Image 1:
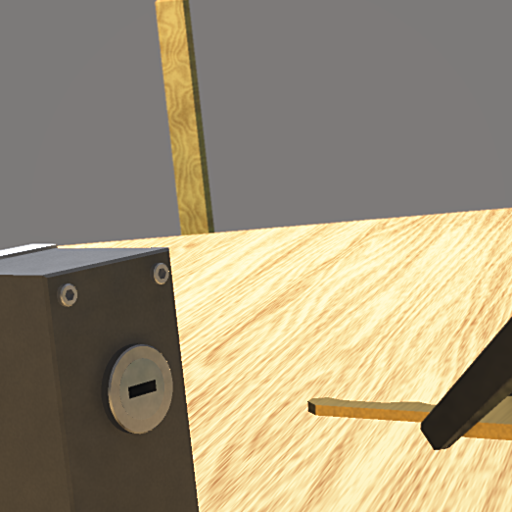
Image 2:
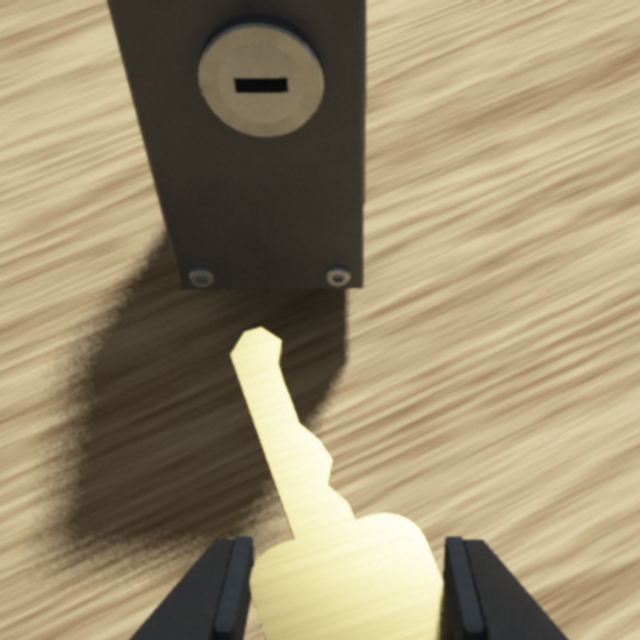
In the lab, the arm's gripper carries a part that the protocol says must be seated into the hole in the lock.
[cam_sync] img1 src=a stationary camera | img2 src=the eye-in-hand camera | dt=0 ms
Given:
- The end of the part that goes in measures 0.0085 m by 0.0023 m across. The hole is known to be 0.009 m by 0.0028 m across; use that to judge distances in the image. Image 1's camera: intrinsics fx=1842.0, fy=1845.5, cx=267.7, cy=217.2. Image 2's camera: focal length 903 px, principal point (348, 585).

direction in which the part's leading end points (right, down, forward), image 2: [-0.32, -0.89, 0.31]

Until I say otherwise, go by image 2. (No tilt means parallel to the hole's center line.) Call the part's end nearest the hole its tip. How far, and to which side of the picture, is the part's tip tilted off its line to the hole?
19° to the left

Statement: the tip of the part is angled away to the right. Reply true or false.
false
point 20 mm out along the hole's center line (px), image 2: (256, 171)
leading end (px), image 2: (253, 334)
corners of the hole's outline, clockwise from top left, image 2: (233, 78), (287, 77), (288, 92), (235, 93)
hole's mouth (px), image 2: (261, 85)
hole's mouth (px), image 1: (142, 389)
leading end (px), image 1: (309, 404)
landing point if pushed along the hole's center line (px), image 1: (145, 393)
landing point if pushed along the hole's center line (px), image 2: (266, 91)
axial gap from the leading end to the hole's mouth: 51.5 mm

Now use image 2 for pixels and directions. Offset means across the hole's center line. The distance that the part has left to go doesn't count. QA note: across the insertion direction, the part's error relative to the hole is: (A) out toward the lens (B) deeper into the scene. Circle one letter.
B

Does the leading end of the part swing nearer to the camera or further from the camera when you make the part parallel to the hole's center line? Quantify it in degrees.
further, 2°

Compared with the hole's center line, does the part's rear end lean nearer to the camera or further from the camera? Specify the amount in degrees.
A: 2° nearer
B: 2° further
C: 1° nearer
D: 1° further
B
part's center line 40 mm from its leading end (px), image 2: (341, 577)
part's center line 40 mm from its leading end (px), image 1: (488, 416)
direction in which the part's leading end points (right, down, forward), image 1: [-0.92, -0.02, 0.39]
